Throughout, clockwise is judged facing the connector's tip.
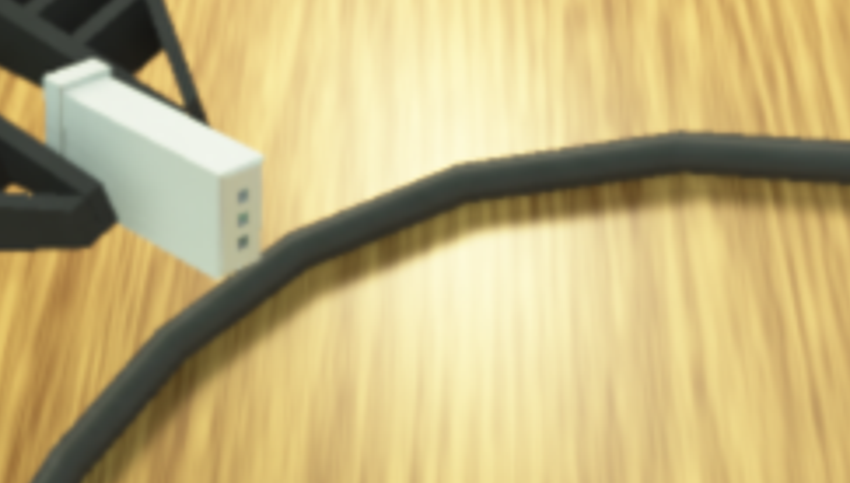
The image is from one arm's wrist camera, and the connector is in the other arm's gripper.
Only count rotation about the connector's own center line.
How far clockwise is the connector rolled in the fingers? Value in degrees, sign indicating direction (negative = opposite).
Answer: 24
